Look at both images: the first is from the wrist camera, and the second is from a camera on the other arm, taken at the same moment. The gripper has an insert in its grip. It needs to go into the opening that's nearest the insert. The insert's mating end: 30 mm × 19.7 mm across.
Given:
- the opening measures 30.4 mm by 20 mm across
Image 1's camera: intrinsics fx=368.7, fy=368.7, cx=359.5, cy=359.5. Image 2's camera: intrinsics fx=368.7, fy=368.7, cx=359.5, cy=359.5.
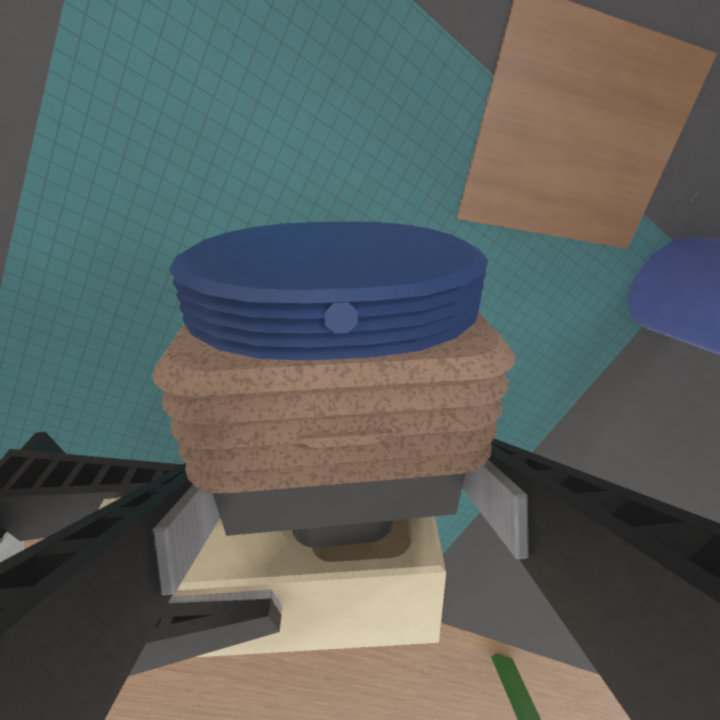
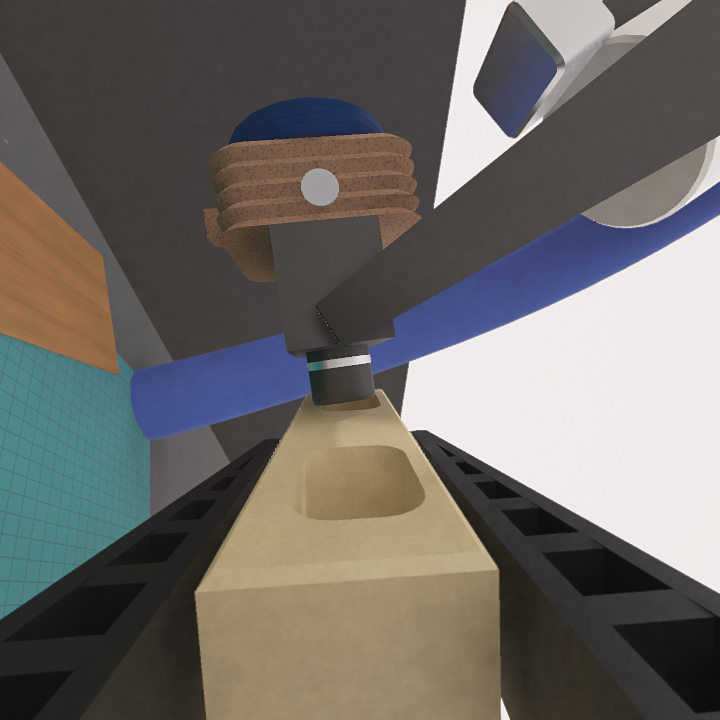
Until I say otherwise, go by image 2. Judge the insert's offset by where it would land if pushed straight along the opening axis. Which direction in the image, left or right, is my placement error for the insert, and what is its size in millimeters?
Left, 2 mm

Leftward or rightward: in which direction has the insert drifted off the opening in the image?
Leftward

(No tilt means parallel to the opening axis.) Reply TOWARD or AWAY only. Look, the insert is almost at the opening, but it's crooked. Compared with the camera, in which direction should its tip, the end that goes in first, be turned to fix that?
AWAY

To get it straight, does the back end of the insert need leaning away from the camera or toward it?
Toward the camera

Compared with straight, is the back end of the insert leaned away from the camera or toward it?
Away from the camera

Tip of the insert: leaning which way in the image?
Right

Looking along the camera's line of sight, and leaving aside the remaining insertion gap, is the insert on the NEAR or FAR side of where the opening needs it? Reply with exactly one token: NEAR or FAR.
NEAR
